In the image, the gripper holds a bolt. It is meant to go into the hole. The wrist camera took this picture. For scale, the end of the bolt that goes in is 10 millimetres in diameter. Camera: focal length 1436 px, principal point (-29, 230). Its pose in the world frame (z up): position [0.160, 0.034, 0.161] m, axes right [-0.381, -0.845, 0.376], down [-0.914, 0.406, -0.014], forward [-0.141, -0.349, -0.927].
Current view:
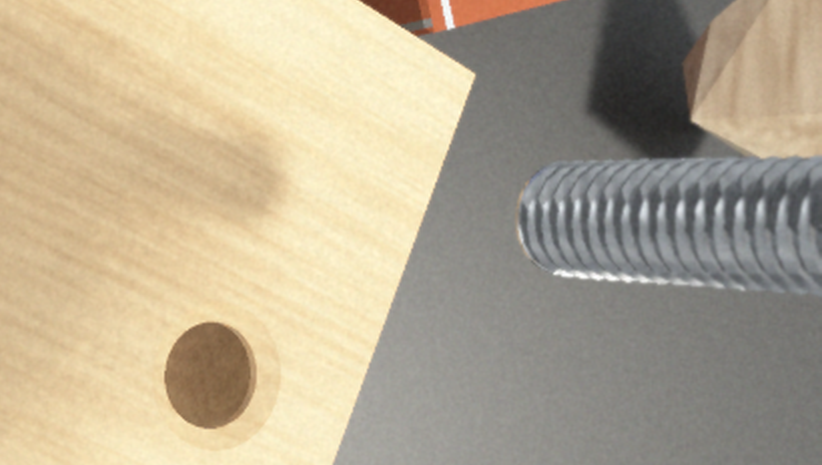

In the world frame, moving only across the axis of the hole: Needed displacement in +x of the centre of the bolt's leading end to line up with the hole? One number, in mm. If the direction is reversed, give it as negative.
-6

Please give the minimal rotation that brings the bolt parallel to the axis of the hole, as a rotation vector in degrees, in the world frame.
[2, 2, 0]

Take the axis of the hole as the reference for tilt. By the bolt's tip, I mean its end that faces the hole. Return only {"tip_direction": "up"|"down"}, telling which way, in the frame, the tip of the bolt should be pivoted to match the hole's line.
{"tip_direction": "down"}

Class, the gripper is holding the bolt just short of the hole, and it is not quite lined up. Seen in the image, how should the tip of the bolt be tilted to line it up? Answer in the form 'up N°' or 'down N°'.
down 2°

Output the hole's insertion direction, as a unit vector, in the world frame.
[0.00, 0.00, -1.00]

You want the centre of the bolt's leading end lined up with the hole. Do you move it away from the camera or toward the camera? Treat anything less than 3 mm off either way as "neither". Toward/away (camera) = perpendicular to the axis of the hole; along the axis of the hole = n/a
toward

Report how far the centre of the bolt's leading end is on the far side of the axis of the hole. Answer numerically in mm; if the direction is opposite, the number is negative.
+18
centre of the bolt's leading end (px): (557, 218)
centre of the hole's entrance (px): (217, 376)
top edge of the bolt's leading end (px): (561, 163)
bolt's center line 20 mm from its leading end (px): (756, 223)
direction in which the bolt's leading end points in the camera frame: [-0.35, -0.03, 0.94]
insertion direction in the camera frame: [-0.38, 0.01, 0.93]
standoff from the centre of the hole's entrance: 25 mm
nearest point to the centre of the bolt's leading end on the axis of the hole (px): (383, 401)
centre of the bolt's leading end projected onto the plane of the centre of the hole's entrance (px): (372, 223)
